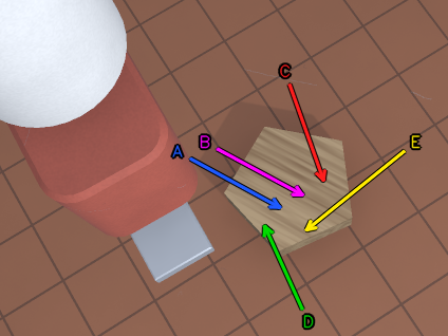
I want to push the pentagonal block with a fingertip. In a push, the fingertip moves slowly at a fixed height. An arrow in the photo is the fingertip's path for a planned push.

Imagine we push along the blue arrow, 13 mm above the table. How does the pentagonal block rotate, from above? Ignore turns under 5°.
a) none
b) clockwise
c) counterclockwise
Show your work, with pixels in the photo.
The push goes from (191, 159) to (279, 207).
In the photo, it goes mostly right.
The center of mass is at (292, 189).
The push's line passes below the center of mass.
Pushing right, below the center of mass, turns it counterclockwise.
Answer: c
